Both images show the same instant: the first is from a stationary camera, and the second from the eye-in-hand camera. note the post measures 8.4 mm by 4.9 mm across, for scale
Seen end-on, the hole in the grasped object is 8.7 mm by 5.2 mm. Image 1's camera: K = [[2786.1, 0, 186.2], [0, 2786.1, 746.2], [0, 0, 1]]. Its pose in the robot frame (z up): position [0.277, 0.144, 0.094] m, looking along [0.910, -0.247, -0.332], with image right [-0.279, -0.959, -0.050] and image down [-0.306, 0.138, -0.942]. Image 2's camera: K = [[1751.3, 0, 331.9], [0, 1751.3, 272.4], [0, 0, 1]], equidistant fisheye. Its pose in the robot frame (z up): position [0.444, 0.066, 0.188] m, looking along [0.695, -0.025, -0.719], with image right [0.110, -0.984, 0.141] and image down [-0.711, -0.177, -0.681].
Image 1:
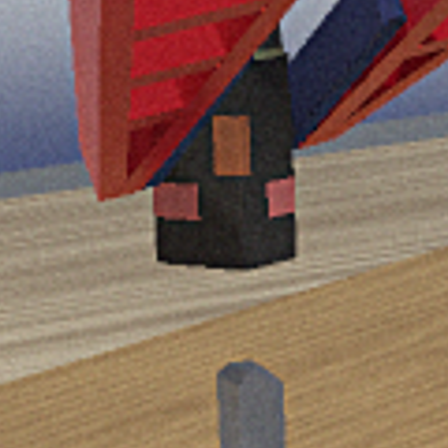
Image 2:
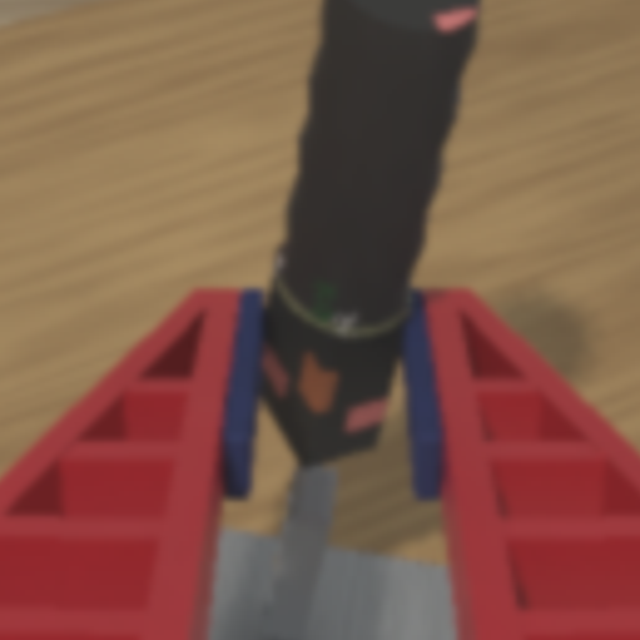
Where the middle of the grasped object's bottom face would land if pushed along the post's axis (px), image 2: (301, 479)
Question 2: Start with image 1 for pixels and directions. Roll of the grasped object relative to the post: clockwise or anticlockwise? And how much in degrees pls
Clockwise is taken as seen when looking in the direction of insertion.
32.9 degrees anticlockwise
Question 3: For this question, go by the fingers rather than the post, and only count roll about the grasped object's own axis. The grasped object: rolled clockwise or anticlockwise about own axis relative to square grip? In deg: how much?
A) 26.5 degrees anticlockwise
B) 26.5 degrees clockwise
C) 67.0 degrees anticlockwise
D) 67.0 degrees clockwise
A
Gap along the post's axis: 11.3 mm
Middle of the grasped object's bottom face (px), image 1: (226, 260)
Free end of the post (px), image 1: (248, 366)
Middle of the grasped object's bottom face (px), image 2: (314, 415)
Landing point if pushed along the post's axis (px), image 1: (231, 366)
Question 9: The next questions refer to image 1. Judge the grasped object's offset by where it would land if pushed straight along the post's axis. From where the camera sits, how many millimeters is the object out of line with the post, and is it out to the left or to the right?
1.9 mm, to the left
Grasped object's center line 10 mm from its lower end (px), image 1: (222, 165)
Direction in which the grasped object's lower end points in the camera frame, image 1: [0.05, 0.94, 0.33]
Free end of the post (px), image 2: (314, 489)
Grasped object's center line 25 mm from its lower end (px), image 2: (349, 253)
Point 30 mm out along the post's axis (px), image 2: (355, 308)
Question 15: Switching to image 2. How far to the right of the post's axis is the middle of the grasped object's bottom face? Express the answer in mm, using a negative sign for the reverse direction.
-1.7
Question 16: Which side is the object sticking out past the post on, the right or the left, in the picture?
left
